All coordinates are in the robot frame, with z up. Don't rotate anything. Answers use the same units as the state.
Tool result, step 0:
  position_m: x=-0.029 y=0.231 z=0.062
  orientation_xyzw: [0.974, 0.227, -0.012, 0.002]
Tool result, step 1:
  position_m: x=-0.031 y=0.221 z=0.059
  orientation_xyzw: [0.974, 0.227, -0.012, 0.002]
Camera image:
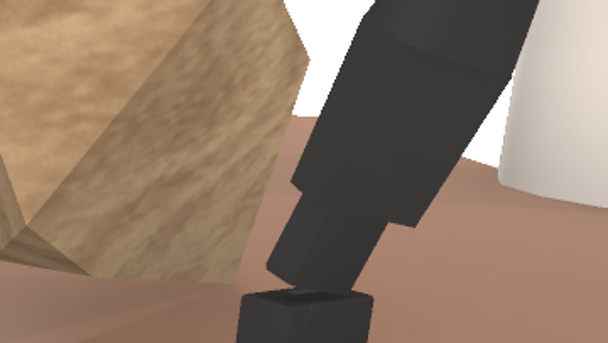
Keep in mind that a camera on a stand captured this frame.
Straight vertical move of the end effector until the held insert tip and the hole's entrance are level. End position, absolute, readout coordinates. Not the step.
x=-0.031 y=0.221 z=0.057

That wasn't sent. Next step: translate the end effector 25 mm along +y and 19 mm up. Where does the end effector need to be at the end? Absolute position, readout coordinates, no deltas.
x=-0.031 y=0.246 z=0.078

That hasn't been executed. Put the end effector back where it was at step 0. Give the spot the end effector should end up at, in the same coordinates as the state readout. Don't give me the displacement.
x=-0.029 y=0.231 z=0.062

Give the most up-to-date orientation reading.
[0.974, 0.227, -0.012, 0.002]
